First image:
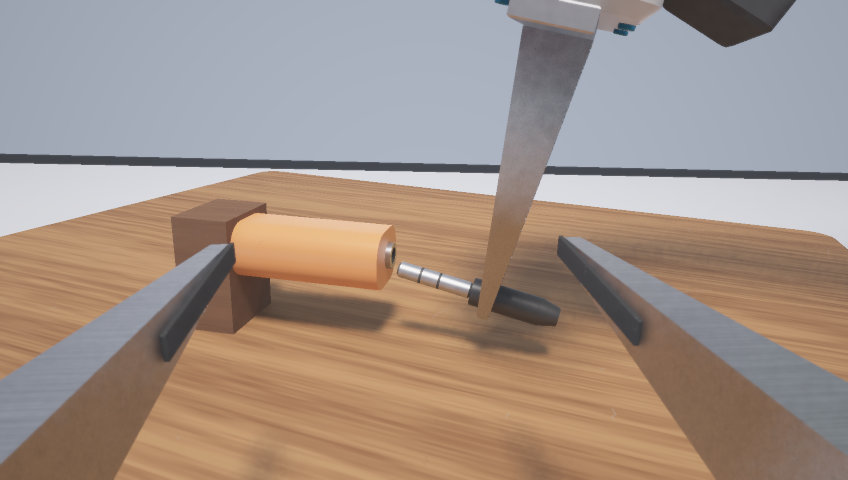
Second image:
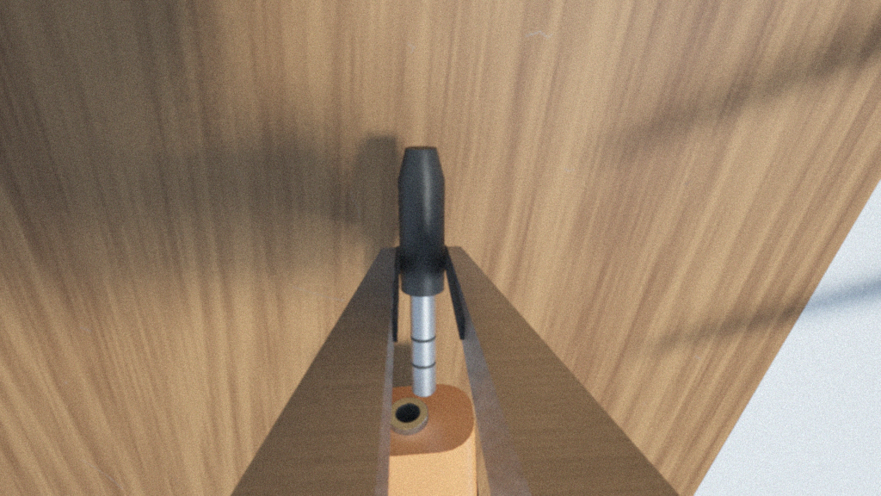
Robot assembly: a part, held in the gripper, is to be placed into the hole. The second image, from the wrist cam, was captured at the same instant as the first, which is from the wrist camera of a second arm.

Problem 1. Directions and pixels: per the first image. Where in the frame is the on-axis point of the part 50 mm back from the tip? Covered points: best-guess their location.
(522, 306)
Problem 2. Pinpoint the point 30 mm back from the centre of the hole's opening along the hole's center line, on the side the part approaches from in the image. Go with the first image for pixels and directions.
(468, 263)
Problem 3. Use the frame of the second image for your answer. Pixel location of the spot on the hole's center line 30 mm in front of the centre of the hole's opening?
(395, 321)
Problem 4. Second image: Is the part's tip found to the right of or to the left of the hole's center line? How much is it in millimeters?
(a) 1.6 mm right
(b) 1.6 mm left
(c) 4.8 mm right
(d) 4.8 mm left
c
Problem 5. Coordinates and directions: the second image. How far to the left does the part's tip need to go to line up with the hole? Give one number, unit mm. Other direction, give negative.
4.8
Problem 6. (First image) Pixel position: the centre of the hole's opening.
(393, 255)
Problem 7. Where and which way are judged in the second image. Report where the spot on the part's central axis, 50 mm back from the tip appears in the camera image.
(421, 207)
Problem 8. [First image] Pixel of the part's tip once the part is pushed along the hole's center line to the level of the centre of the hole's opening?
(390, 267)
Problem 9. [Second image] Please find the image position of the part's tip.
(423, 391)
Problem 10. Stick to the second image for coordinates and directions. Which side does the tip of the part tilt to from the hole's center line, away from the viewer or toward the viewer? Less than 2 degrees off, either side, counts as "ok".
Toward
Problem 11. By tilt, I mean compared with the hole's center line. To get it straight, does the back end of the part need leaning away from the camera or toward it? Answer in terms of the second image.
Toward the camera
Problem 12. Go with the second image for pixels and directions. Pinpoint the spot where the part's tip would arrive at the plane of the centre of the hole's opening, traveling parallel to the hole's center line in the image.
(424, 400)
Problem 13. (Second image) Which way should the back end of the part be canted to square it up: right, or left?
It should be canted left.
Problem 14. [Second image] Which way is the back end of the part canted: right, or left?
It's canted right.
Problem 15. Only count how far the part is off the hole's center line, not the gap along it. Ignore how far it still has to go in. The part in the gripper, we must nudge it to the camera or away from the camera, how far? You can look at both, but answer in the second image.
To the camera, 3.2 mm.
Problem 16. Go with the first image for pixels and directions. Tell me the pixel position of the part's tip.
(398, 268)
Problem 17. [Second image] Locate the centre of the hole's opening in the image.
(407, 412)
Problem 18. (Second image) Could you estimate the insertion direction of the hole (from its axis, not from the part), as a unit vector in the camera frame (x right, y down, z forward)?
[0.06, 0.86, 0.50]
